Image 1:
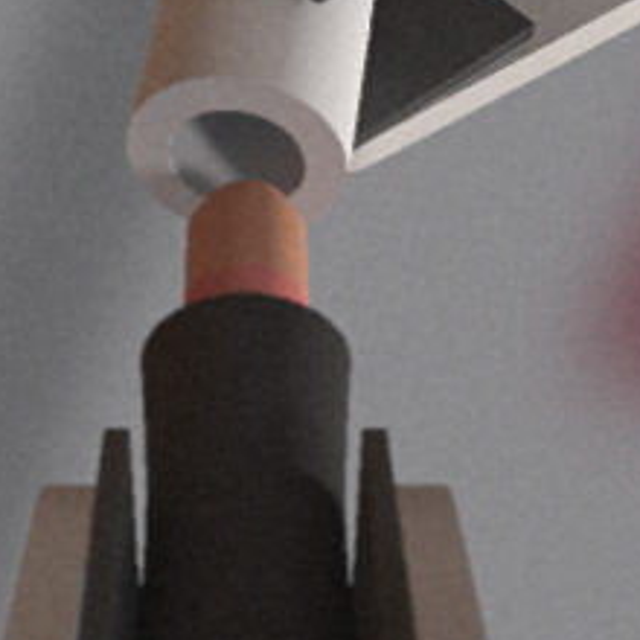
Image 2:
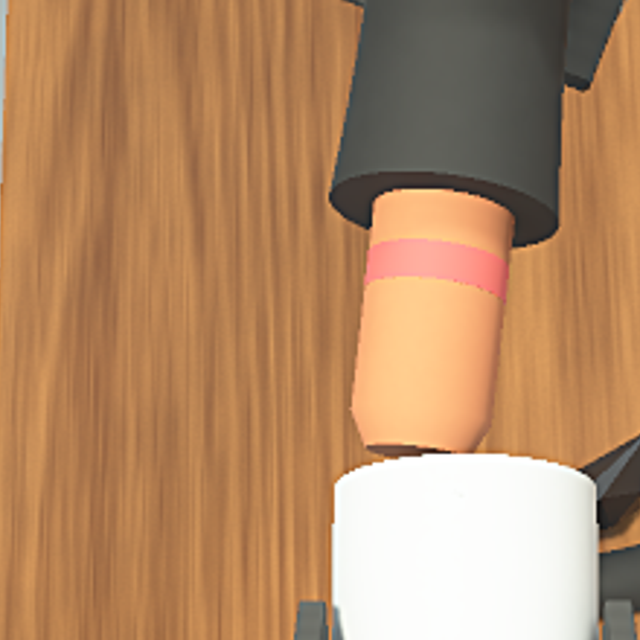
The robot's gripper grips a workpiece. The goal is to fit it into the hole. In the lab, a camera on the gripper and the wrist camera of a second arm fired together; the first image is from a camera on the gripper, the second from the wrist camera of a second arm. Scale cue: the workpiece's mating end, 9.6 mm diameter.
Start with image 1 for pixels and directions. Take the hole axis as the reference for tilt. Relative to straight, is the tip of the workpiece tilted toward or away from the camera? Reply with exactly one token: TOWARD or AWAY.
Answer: AWAY
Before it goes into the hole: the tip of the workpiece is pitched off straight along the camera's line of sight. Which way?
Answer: Away from the lens
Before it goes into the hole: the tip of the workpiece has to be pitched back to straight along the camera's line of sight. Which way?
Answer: Toward the lens
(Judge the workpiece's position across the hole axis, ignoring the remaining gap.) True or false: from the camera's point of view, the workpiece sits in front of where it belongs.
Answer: False
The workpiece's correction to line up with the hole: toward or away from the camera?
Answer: Toward
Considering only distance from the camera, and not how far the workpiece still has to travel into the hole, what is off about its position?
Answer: It is too far from the camera
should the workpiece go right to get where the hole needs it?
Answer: no
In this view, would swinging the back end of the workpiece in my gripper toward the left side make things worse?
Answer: No
